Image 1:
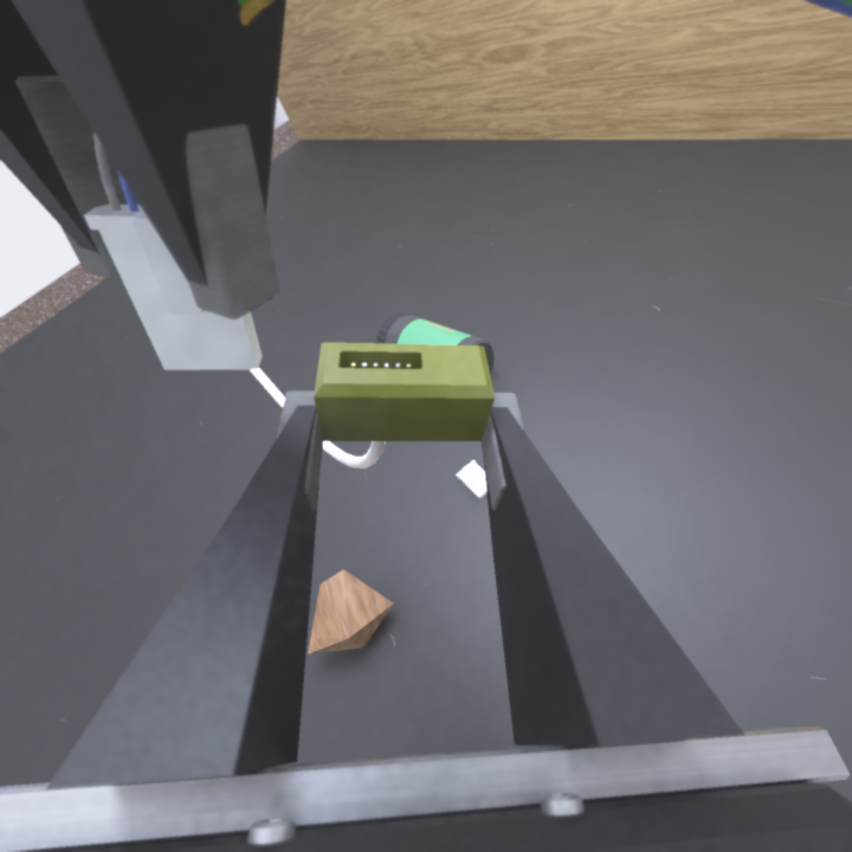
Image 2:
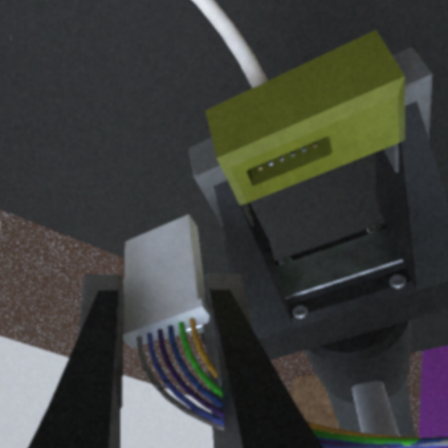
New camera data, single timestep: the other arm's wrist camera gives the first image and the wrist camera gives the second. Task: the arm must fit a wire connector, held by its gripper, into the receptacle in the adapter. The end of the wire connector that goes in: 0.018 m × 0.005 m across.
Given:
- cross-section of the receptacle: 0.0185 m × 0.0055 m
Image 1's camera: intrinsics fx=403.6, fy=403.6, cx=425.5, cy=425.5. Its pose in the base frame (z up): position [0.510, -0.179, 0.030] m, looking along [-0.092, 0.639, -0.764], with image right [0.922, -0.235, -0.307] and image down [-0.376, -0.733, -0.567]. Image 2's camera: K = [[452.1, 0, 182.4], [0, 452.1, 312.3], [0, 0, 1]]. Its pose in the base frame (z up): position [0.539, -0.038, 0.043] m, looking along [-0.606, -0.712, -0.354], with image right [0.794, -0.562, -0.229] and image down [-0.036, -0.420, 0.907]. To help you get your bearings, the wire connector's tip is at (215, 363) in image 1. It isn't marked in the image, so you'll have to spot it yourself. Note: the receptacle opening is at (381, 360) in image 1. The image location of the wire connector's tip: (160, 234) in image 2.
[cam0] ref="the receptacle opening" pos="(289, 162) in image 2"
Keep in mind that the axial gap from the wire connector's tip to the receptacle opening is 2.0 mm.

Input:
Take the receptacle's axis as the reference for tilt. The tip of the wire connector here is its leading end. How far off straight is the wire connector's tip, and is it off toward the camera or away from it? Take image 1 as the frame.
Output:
8°, toward the camera
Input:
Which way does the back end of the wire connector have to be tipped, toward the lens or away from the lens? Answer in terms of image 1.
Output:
Toward the lens
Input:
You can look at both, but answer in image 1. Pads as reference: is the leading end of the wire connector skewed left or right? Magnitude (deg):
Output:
0 degrees
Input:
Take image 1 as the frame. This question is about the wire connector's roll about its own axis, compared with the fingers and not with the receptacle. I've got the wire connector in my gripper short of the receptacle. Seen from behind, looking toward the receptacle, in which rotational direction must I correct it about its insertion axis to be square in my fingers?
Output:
Clockwise
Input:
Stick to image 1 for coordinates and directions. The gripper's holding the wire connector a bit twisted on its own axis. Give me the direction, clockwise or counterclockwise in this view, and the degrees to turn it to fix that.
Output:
Clockwise, 30°
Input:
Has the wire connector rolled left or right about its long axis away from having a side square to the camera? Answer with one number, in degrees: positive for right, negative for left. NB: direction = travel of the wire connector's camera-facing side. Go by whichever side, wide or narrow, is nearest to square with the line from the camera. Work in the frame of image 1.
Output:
-25
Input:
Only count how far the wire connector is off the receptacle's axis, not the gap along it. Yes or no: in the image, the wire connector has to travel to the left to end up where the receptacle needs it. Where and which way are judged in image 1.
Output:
No
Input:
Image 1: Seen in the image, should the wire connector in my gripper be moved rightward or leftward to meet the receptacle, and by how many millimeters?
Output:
Rightward, 34 mm
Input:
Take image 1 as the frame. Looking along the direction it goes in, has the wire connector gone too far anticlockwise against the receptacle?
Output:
Yes
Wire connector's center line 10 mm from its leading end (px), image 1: (199, 319)
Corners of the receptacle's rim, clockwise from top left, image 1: (340, 350), (421, 352), (422, 369), (338, 368)
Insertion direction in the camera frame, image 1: [-0.08, 0.61, 0.79]
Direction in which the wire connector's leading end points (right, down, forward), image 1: [-0.06, 0.72, 0.69]
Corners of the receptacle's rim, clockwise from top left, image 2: (245, 170), (329, 135), (332, 153), (252, 186)
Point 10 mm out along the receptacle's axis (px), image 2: (300, 195)
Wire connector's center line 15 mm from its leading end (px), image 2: (162, 279)
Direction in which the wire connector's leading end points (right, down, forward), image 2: [-0.06, -0.79, 0.61]
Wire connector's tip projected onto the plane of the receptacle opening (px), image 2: (159, 228)
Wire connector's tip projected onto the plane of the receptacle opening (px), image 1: (218, 370)
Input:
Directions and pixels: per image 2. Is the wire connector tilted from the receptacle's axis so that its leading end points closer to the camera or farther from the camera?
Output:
Farther
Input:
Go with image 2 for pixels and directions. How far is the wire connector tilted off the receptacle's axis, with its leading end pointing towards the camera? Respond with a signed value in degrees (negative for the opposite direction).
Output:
-8
